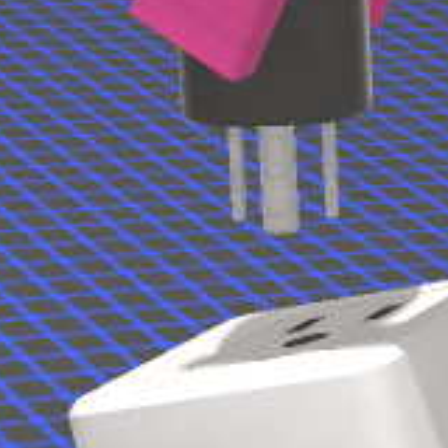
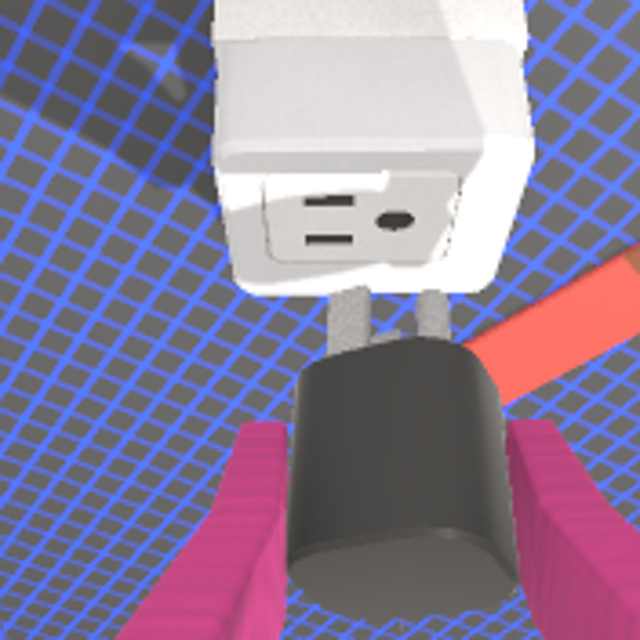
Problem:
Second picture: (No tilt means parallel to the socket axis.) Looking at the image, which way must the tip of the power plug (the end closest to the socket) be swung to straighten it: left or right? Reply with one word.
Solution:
left
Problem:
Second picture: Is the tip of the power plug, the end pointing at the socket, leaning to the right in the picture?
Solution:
Yes
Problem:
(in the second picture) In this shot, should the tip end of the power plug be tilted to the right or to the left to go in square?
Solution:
It should be tilted to the left.
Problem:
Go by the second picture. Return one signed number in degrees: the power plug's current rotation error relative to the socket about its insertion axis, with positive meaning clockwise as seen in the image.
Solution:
-26.1
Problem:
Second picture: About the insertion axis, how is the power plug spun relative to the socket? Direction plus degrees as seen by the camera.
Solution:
CCW 26.1°
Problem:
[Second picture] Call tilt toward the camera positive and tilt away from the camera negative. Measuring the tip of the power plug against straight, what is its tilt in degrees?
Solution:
-12.1°
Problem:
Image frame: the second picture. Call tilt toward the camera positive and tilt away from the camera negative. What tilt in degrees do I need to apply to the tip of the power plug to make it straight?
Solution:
+12.1°
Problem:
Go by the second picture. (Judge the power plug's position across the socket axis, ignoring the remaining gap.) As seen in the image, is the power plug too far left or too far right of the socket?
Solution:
Too far right
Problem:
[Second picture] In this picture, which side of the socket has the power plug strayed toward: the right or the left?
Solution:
It has strayed toward the right.
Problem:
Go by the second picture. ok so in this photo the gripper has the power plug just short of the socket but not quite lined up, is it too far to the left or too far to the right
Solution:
too far to the right
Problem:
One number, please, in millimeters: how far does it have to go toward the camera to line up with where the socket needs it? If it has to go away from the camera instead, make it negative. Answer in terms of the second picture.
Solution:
-1 mm
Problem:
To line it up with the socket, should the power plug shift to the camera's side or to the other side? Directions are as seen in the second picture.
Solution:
the other side
